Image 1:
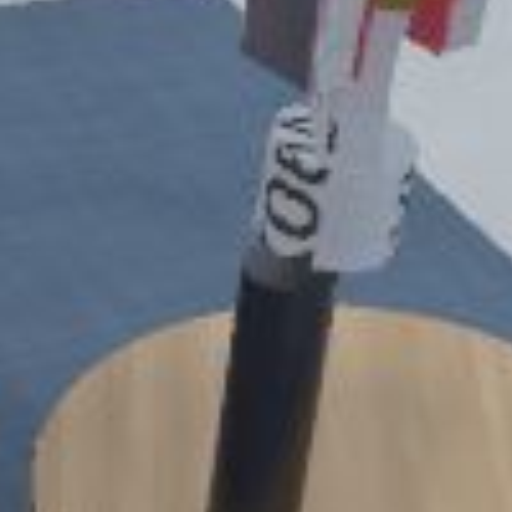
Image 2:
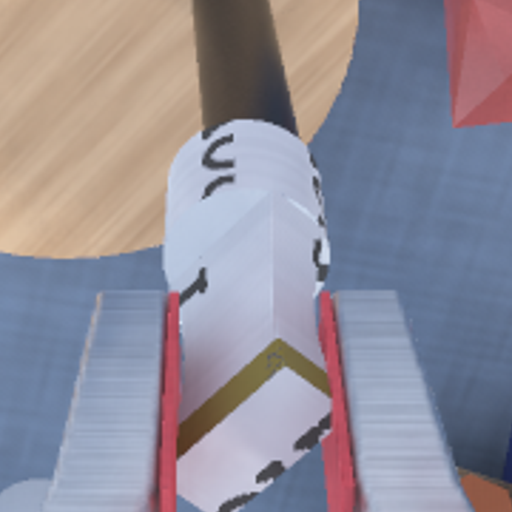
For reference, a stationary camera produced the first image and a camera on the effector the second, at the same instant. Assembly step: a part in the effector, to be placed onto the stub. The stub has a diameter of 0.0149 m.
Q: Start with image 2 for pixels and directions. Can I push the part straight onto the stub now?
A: Not yet. Tilt the part's tail end 3° to the right, pivoting on its leading end. Move the part 2 mm to the right and 4 mm away from the viewer. Then push it straight on.
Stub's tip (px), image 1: [291, 265]
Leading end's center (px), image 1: [325, 234]
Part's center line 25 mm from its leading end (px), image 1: [356, 87]
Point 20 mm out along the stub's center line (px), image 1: [309, 152]
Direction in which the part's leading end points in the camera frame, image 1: [-0.21, 0.88, 0.41]
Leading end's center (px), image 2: [243, 184]
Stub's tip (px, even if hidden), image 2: [257, 178]
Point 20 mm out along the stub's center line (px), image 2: [271, 264]
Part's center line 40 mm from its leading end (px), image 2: [251, 391]
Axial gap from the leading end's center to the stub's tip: 6 mm
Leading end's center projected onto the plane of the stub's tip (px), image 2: [240, 159]
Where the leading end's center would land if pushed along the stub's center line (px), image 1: [319, 270]
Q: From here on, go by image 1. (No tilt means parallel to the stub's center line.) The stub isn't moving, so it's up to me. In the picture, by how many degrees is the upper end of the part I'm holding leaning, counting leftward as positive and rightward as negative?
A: -2°
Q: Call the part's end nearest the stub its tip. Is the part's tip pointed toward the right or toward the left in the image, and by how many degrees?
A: Toward the left, 2°
